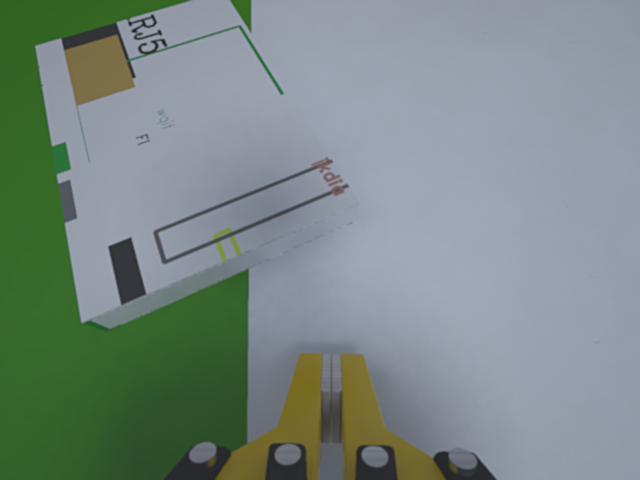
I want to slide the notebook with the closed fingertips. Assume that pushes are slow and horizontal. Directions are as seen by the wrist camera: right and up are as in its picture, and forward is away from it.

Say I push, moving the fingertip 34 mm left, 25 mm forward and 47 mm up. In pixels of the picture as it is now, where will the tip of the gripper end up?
[235, 220]

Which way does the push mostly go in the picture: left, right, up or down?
up

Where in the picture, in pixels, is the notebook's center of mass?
[177, 123]

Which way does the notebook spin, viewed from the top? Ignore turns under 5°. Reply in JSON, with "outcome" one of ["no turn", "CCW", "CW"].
{"outcome": "no turn"}

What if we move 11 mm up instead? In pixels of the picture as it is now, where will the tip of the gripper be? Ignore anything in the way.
[331, 338]

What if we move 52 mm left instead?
[150, 377]
